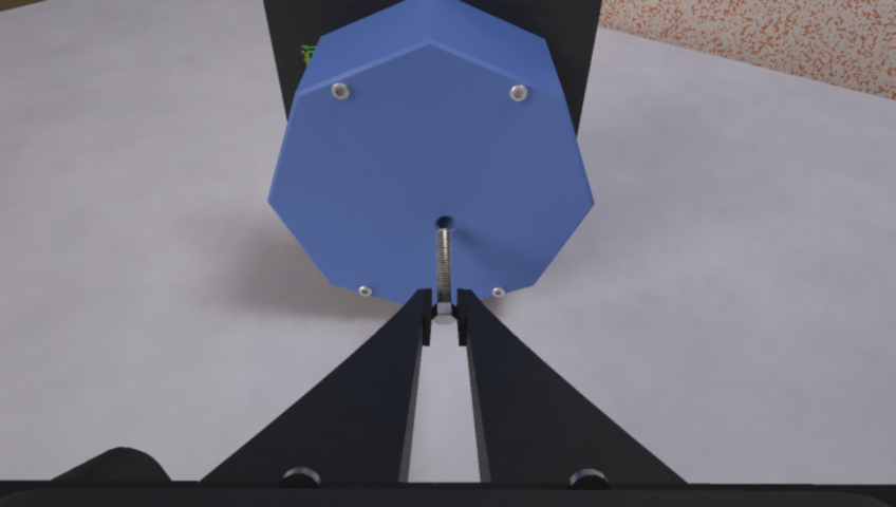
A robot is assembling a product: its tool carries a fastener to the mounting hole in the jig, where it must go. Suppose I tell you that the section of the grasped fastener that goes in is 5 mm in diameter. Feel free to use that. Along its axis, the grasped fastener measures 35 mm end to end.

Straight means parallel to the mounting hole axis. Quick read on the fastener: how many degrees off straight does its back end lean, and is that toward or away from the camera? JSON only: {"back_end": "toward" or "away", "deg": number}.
{"back_end": "away", "deg": 15}
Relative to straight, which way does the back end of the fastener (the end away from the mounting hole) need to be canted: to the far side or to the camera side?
Camera side
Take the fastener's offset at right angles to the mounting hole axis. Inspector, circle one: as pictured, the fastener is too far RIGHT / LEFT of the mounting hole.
Left
